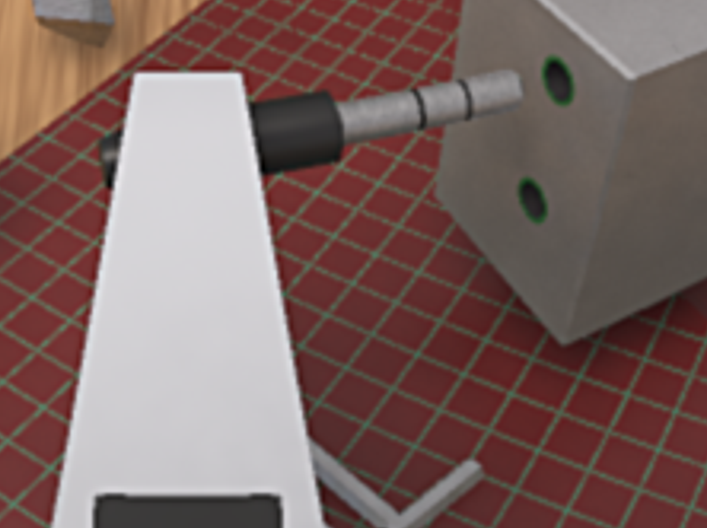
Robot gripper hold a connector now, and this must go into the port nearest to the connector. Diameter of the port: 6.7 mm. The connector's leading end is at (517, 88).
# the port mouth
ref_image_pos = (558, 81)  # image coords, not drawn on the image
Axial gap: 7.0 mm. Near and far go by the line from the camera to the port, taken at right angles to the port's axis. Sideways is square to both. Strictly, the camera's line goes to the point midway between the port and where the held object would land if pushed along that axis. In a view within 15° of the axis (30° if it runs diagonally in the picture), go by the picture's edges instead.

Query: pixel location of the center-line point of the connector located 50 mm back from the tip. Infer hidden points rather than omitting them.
(194, 149)

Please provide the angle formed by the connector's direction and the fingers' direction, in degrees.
77°

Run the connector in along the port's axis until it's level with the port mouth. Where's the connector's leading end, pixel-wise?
(554, 75)

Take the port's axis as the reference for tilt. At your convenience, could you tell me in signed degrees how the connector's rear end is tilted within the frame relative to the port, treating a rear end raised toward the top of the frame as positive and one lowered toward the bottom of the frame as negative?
+6°

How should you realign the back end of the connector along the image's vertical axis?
Tilt it down

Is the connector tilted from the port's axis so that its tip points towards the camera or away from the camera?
towards

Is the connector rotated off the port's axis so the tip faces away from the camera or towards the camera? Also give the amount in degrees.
towards, 6°

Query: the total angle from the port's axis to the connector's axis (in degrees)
8°
